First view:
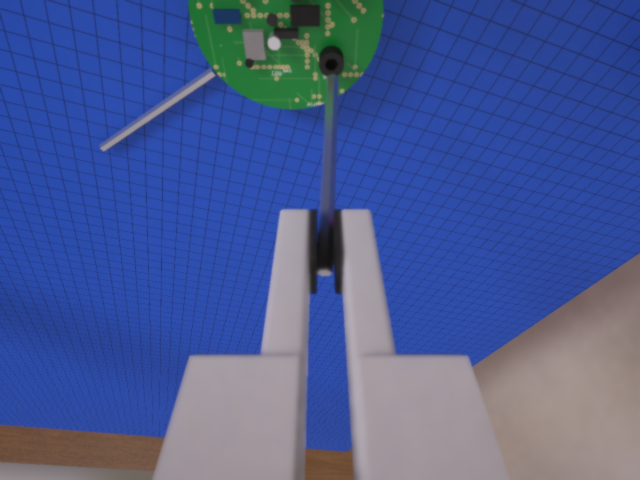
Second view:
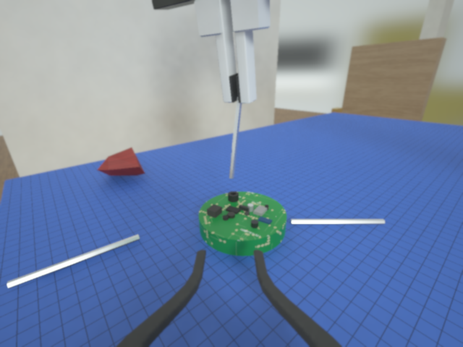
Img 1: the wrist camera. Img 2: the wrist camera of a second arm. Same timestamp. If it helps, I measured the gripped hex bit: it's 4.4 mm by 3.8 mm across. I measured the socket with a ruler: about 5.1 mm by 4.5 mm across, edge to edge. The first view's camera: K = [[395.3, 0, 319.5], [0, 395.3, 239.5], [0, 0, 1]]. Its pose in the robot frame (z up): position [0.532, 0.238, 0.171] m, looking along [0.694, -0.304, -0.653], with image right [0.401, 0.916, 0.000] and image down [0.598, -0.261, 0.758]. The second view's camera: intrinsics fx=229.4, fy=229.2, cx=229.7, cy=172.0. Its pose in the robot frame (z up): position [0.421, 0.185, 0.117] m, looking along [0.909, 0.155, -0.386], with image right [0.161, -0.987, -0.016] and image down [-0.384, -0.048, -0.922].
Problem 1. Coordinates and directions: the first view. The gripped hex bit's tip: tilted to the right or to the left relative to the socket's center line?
right
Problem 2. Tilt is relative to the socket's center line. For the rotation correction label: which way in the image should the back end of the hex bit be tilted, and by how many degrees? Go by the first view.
Right, 3°
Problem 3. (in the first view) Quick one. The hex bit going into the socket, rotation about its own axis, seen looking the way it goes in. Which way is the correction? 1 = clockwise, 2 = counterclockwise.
1
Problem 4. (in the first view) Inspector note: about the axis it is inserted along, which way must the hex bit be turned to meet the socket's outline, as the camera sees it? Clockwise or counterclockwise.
clockwise
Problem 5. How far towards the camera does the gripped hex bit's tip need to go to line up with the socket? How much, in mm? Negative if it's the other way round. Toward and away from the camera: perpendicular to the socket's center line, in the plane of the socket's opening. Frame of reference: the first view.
-3.0
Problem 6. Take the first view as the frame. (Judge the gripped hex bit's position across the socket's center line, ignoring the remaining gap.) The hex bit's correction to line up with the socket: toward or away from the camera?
Away
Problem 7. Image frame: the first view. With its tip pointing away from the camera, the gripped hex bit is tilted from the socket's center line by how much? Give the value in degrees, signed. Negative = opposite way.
-8
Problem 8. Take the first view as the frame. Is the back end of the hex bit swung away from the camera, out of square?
Yes
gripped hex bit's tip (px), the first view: [332, 78]
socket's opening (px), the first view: [331, 65]
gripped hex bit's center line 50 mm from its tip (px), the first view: [328, 188]
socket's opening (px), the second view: [233, 193]
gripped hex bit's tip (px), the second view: [231, 178]
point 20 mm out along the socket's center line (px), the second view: [233, 172]
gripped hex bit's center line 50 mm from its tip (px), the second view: [237, 118]
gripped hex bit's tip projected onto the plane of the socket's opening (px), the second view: [231, 194]
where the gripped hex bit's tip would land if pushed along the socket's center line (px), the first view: [331, 57]
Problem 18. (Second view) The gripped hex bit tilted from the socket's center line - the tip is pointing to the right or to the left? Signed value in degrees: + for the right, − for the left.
-7
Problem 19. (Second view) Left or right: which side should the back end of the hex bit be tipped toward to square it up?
Left
